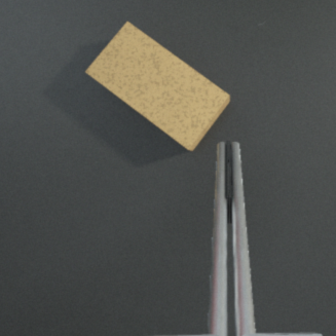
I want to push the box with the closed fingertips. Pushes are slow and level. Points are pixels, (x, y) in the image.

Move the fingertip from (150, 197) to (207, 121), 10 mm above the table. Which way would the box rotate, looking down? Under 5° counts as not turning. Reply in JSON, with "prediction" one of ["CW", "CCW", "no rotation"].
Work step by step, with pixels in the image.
In the image, it goes mostly up.
The center of mass is at (160, 87).
The push's line passes right of the center of mass.
Pushing up, right of the center of mass, turns it counterclockwise.
Answer: {"prediction": "CCW"}
